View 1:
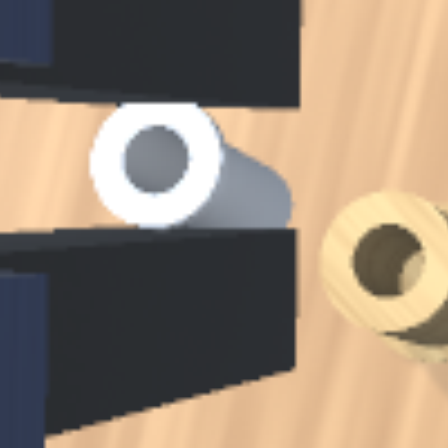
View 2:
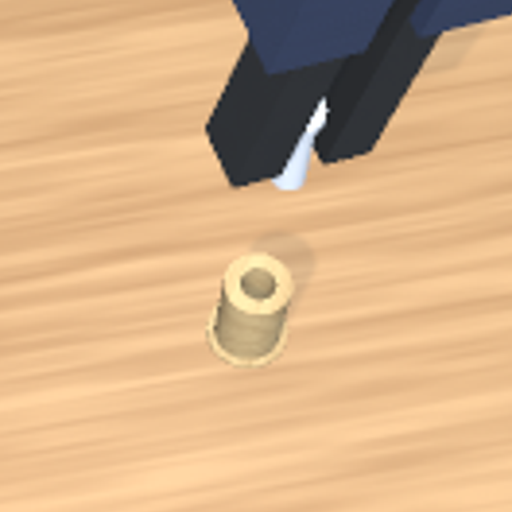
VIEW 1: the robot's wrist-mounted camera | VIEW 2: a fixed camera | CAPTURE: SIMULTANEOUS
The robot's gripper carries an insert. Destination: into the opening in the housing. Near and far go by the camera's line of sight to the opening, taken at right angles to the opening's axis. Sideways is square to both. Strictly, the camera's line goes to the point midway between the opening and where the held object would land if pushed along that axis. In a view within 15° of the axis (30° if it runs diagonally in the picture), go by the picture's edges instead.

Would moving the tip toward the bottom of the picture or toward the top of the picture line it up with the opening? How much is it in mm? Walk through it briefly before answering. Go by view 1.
Tip at (250,206), opening at (388,260)
Gap along the axis ≈ 53.9 mm
Pushed straight in, it lands at (387,267)
Its miss has a component of 6.0 px toward the bottom of the picture
Scale that way ≈ 8.27 px/mm
Offset = 6.0 / 8.27 = 0.7 mm
So: 0.7 mm up
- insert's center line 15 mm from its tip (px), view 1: (202,182)
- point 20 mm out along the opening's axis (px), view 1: (344,241)
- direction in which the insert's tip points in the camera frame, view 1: [0.17, 0.15, 0.97]
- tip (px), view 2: (287,175)
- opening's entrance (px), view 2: (258,284)
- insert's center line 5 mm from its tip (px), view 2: (290,163)
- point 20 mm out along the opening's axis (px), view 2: (267,245)
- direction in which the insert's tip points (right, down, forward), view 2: [0.01, 0.42, 0.91]
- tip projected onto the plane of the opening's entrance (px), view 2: (261,283)
